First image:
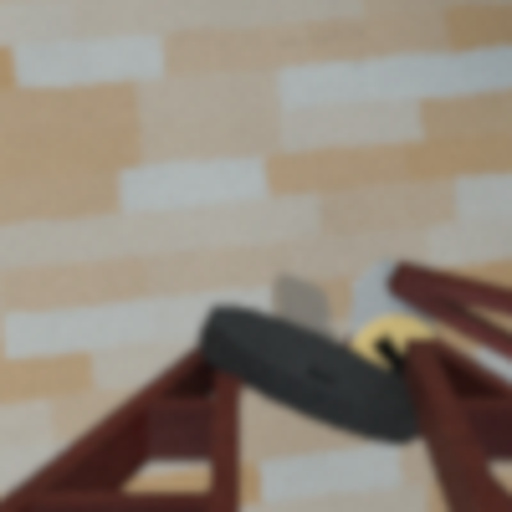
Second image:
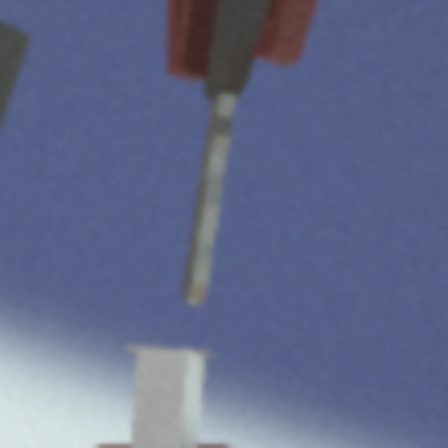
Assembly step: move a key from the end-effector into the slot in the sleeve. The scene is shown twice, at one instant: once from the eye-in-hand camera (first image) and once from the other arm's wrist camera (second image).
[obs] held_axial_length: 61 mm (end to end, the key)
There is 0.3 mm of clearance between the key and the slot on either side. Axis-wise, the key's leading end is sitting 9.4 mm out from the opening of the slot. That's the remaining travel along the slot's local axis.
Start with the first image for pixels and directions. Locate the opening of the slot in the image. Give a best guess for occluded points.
[396, 359]
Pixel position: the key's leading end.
[299, 287]
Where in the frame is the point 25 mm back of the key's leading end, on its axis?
[305, 327]
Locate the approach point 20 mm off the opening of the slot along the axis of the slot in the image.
[397, 402]
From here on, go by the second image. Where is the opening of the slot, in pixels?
[171, 352]
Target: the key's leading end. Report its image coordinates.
[192, 303]
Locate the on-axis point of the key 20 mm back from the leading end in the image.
[211, 182]
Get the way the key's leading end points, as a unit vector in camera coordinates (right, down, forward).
[-0.16, 0.99, -0.06]
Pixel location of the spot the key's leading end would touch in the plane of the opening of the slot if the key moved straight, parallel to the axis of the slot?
[188, 360]
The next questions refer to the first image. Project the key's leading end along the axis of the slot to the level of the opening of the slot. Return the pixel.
[302, 271]
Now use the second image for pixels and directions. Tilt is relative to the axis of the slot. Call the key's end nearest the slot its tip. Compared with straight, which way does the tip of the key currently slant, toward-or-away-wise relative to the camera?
Away from the camera
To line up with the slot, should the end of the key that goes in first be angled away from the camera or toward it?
toward
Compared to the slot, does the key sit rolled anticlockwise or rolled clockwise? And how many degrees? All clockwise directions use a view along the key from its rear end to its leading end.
24 deg anticlockwise
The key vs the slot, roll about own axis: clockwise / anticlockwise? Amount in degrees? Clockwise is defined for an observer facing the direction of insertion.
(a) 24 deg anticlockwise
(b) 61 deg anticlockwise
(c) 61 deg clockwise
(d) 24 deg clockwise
a
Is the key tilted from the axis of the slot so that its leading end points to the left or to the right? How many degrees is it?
5 deg left
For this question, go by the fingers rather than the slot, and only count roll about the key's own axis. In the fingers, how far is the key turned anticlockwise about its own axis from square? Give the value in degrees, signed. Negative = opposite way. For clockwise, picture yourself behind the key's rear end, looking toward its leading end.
-23
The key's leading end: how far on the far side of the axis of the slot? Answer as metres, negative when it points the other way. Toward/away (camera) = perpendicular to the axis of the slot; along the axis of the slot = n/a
0.0193
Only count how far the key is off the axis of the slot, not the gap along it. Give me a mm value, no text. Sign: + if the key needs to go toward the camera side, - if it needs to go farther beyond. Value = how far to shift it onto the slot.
19.3
